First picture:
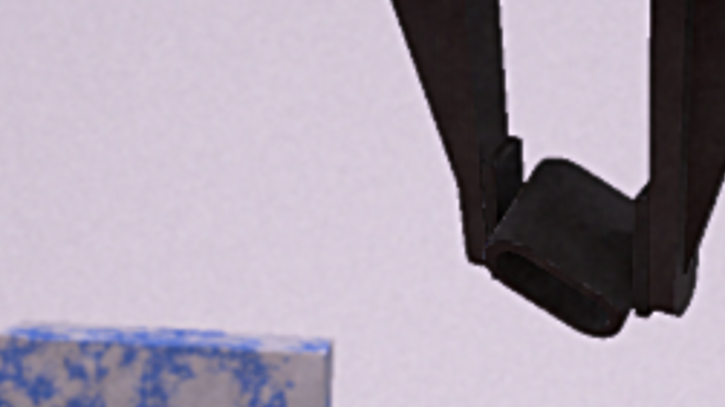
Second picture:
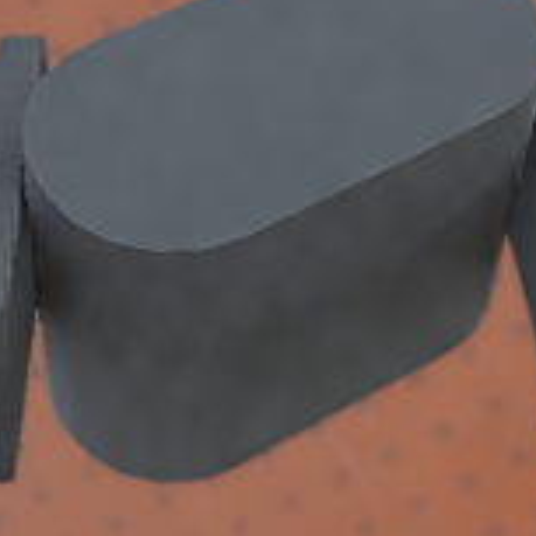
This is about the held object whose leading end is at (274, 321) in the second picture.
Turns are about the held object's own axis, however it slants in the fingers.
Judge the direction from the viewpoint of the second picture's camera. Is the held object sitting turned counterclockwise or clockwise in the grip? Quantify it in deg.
31 deg counterclockwise
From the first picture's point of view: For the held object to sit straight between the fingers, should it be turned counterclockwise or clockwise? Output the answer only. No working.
counterclockwise
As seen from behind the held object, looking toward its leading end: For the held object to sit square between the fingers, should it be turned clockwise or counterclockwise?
clockwise
